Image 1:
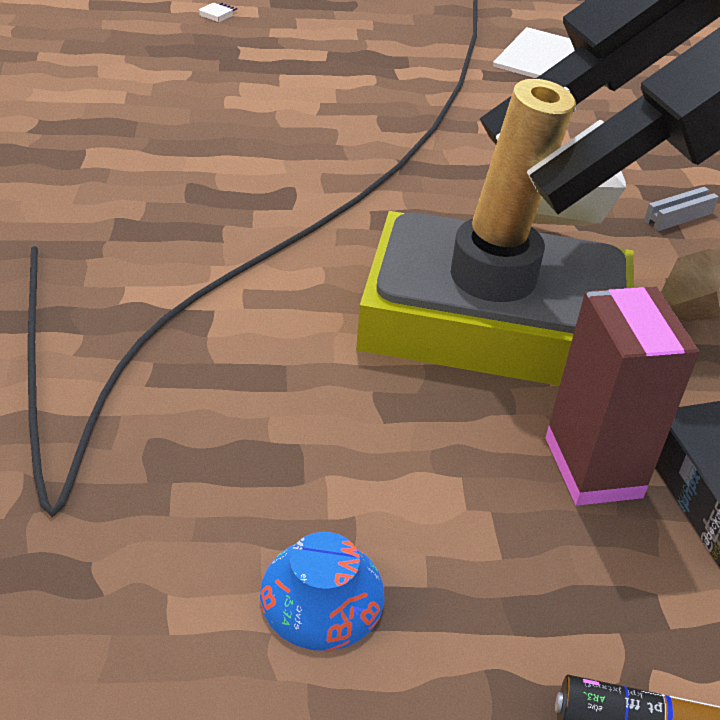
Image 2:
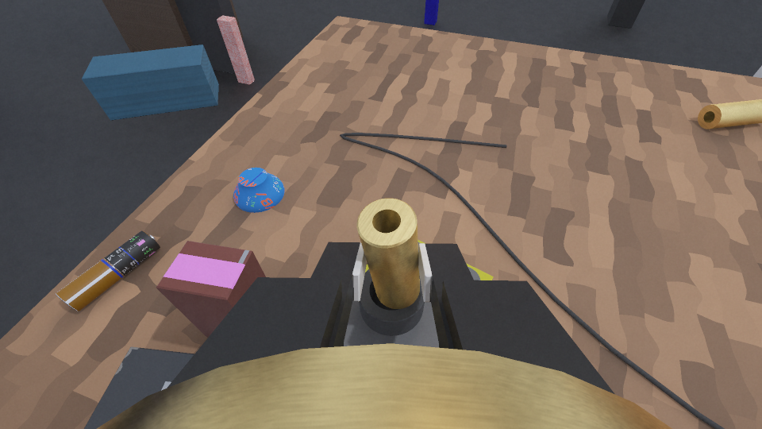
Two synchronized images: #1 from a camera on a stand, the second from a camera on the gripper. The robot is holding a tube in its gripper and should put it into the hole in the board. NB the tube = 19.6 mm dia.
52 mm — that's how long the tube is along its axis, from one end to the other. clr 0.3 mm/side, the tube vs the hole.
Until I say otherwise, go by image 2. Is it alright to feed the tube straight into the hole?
No. Tilt the tube's top 5 degrees right and 5 degrees farther from the camera, pivoting on its leading end. Shift the tube 3 mm left and 1 mm farther from the camera. Then push it straight in.
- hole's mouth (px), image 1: (500, 239)
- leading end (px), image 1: (499, 228)
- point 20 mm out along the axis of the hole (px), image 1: (510, 189)
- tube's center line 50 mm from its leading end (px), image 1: (543, 100)
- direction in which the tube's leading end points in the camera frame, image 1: [-0.18, 0.70, 0.69]
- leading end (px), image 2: (397, 287)
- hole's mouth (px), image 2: (391, 289)
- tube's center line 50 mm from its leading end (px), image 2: (387, 224)
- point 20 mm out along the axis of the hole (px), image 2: (392, 265)
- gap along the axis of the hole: 3 mm
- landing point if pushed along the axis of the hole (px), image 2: (397, 290)
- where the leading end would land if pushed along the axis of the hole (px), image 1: (498, 235)

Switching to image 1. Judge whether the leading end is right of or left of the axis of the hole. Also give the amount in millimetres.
left, 1 mm
